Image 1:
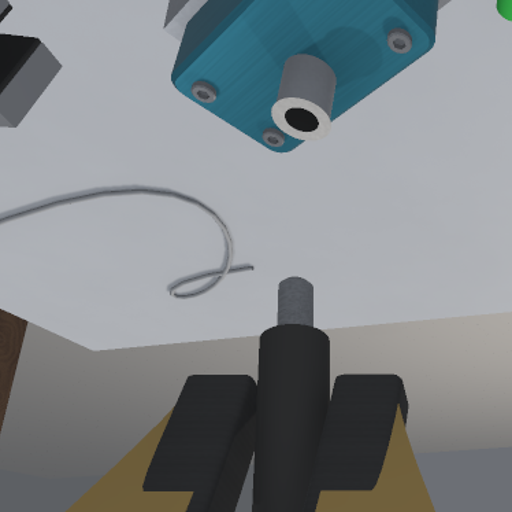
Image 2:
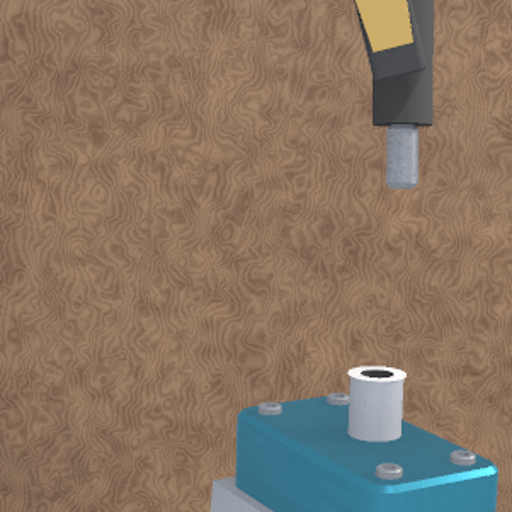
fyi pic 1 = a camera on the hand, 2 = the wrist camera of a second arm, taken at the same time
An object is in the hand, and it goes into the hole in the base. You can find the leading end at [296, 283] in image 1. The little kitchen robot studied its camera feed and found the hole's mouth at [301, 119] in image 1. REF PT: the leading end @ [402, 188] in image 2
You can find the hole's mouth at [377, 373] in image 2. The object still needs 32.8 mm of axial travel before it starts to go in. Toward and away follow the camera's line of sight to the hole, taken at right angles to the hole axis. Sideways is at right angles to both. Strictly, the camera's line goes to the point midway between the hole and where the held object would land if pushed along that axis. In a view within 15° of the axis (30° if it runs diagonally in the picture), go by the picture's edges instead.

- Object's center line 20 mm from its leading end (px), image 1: [294, 391]
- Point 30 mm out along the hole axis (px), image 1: [275, 259]
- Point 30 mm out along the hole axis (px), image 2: [384, 205]
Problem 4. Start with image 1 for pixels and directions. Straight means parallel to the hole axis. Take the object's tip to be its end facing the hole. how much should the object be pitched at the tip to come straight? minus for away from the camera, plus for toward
+6°
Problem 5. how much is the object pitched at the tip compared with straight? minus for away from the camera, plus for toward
-6°
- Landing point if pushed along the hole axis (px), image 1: [322, 131]
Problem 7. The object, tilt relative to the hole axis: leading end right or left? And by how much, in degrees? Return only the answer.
7 degrees left
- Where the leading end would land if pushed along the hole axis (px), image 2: [393, 370]
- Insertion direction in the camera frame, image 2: [-0.04, 0.98, 0.20]
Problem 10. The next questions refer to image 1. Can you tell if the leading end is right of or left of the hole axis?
Right
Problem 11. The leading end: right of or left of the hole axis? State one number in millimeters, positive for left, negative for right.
-3.8
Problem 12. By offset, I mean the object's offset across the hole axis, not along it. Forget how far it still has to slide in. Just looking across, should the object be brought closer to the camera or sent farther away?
closer
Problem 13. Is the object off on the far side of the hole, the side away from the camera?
Yes
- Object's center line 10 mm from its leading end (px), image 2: [402, 130]
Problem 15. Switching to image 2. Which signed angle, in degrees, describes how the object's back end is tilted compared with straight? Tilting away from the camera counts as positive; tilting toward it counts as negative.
+9°
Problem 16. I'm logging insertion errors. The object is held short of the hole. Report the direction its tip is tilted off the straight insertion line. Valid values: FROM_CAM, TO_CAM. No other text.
TO_CAM
